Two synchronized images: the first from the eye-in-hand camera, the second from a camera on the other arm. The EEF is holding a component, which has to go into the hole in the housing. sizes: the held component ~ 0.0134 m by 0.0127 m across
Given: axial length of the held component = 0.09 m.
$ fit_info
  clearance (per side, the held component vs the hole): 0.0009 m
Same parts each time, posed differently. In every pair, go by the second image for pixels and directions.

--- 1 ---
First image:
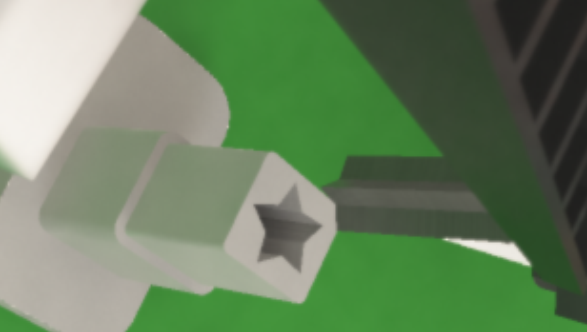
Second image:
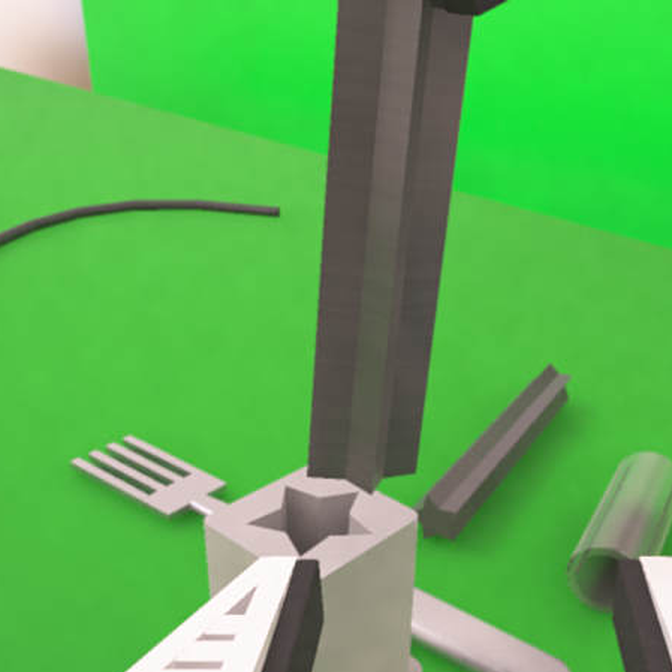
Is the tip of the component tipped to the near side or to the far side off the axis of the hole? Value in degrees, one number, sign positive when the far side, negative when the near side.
-4

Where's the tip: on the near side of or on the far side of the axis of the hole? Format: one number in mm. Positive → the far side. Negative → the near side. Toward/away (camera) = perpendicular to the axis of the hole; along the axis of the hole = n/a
-6.1
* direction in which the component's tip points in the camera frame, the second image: [-0.14, 0.89, 0.43]

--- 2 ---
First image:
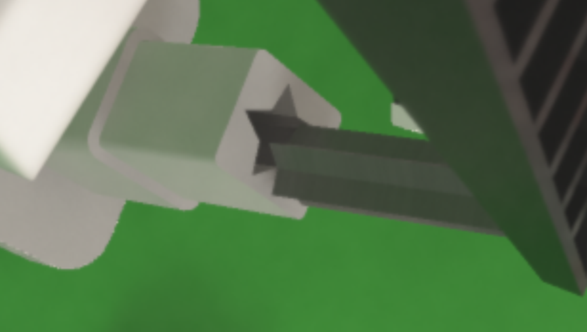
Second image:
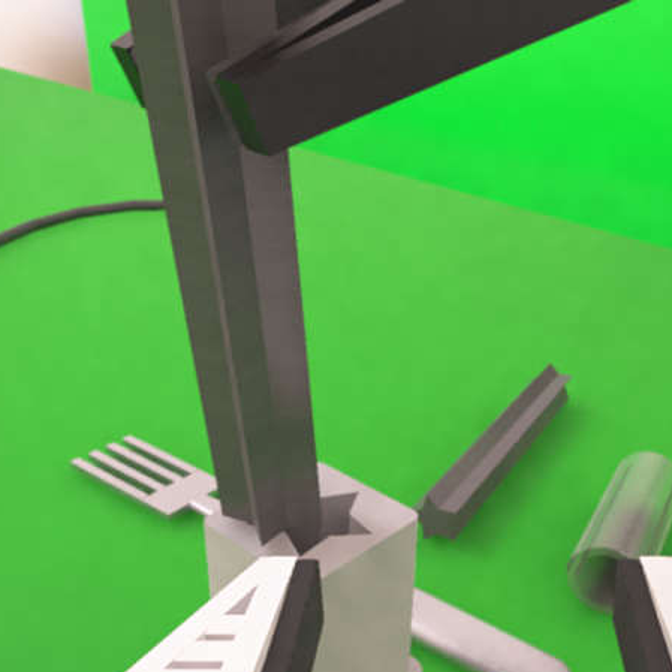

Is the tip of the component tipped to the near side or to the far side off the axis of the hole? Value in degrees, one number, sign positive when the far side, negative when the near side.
+8
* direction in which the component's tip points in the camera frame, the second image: [-0.04, 0.78, 0.62]

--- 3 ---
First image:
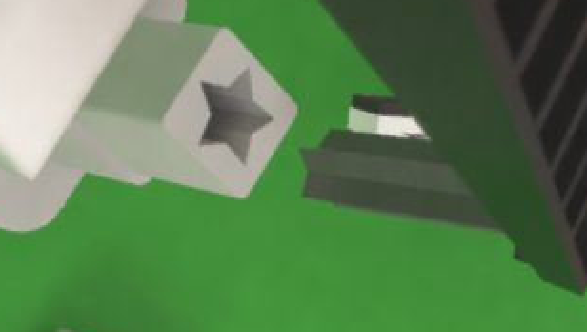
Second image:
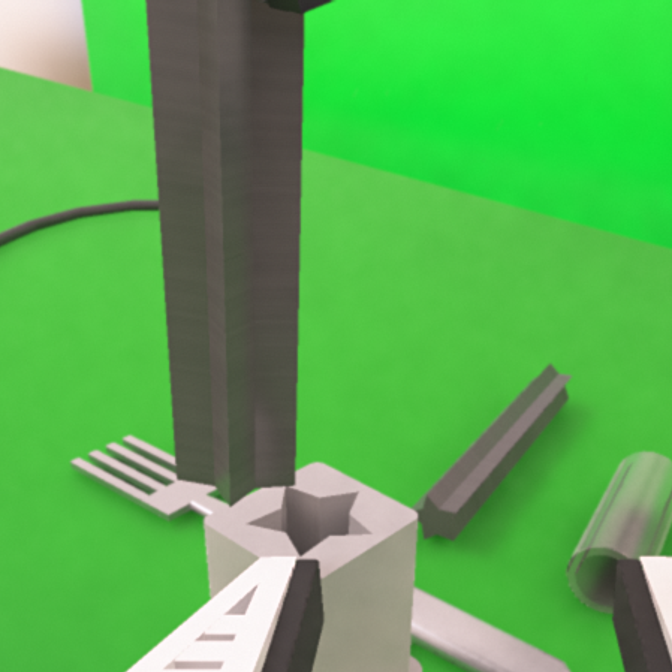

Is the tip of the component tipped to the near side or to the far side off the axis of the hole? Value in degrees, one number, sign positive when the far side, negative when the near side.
+2

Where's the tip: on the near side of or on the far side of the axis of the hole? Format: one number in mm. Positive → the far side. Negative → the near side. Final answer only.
-7.5
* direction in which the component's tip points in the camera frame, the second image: [-0.12, 0.85, 0.52]

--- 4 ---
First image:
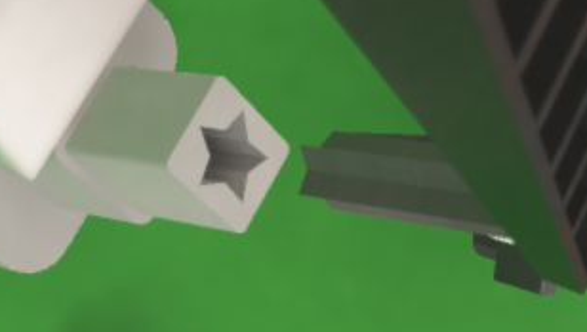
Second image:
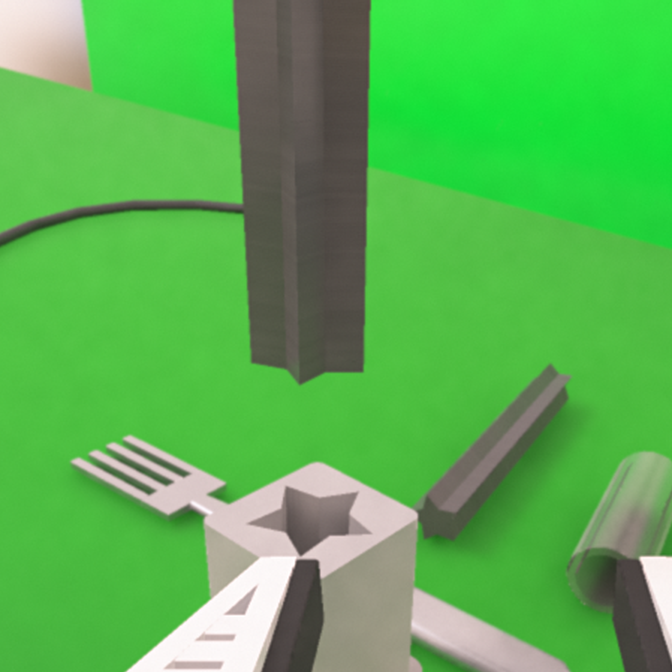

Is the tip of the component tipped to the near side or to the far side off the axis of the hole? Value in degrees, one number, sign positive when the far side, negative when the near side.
0

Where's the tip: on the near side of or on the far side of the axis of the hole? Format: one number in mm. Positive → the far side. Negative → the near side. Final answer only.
0.0
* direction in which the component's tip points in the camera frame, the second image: [-0.08, 0.86, 0.50]
